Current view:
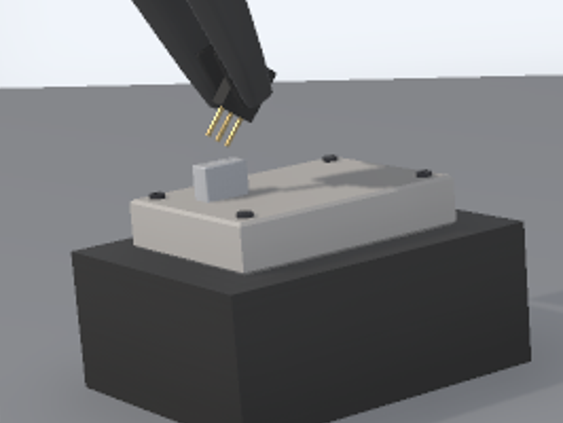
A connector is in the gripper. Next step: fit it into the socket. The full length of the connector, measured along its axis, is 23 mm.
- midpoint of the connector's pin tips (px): (217, 141)
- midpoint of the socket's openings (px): (219, 162)
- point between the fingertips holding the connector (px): (242, 103)
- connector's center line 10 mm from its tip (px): (234, 107)
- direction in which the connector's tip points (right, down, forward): [-0.46, 0.89, 0.03]
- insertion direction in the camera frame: [0.09, 0.97, 0.23]
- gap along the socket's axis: 6 mm
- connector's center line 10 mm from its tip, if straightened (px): (213, 103)
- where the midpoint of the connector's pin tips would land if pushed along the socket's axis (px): (219, 162)
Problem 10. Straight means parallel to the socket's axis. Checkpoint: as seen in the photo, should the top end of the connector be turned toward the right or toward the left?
left
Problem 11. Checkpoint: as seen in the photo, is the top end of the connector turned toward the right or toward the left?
right
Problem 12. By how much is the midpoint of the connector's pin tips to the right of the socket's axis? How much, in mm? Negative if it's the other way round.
0
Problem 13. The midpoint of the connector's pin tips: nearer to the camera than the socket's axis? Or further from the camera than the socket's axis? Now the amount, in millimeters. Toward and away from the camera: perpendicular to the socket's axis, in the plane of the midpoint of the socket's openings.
Unclear from this view: probably between 10 mm nearer and 3 mm further. I'd look again from closer, or from another side.
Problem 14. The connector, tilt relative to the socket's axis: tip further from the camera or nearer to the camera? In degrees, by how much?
12° nearer
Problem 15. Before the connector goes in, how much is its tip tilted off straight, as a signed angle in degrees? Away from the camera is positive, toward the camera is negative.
-12°
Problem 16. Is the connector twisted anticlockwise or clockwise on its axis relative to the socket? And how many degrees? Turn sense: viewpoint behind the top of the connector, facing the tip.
Can't tell exactly from this view: somewhere between 24° clockwise and 7° anticlockwise. I'd look again from closer, or from another side.
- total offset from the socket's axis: 0 mm
